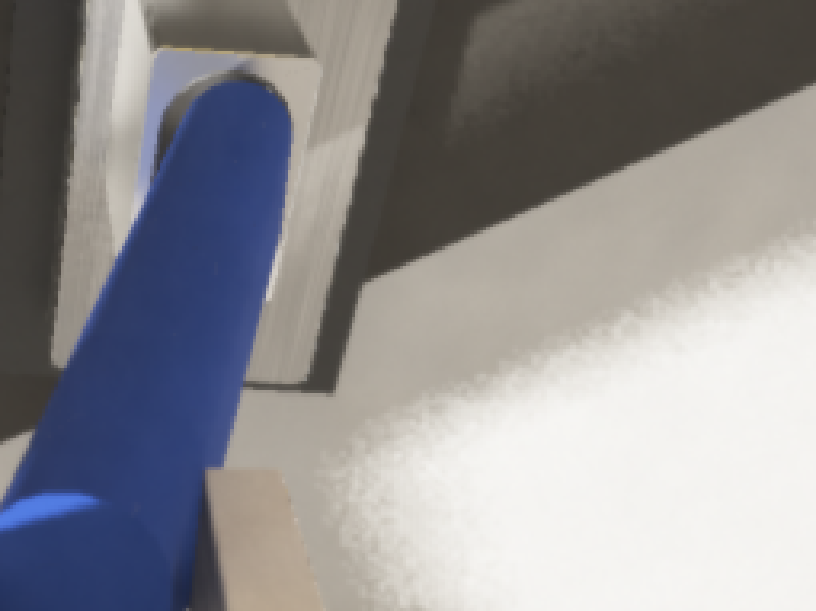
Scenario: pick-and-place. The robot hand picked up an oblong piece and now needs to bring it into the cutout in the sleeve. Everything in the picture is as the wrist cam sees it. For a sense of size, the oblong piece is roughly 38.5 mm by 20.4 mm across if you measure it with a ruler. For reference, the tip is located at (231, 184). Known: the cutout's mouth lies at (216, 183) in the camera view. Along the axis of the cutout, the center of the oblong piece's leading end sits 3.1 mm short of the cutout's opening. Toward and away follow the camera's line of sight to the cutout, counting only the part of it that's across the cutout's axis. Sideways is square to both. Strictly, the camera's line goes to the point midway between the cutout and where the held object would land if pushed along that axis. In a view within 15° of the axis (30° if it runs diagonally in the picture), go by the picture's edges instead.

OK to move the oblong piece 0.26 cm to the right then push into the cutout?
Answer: Not yet. That move goes the wrong way. Swing the oblong piece's rear end 13° to the right and 7° further from the camera, pivoting on its tip. Twist it 4° clockwise, as seen from its rear end. Move the oblong piece 0.26 cm to the left. Then push it straight in.

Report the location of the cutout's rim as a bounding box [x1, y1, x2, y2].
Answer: [149, 76, 286, 280]

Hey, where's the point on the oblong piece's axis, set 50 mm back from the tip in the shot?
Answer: (191, 298)

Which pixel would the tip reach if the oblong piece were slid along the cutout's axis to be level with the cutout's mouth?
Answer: (229, 177)

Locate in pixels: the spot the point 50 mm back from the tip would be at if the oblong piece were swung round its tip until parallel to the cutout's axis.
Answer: (272, 312)

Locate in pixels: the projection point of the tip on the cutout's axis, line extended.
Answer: (218, 190)

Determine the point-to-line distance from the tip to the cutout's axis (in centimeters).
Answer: 0.26 cm
